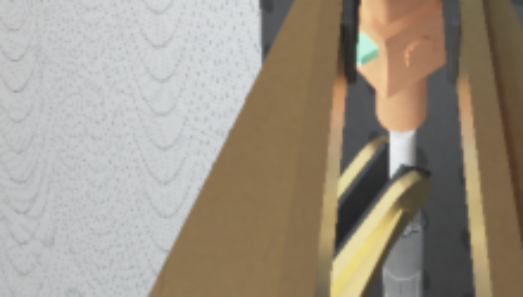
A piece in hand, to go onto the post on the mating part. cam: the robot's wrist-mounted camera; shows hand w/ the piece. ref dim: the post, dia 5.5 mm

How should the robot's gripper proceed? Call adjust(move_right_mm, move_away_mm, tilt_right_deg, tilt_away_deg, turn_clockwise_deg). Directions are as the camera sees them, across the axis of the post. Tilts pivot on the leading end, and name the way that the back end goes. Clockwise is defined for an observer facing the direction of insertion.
adjust(0.0, 0.1, 0, 0, 0)
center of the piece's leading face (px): (401, 111)
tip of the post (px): (402, 128)
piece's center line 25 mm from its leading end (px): (401, 26)
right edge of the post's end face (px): (414, 128)
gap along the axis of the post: 5 mm
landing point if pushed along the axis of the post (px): (401, 128)
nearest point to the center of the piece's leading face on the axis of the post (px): (401, 111)
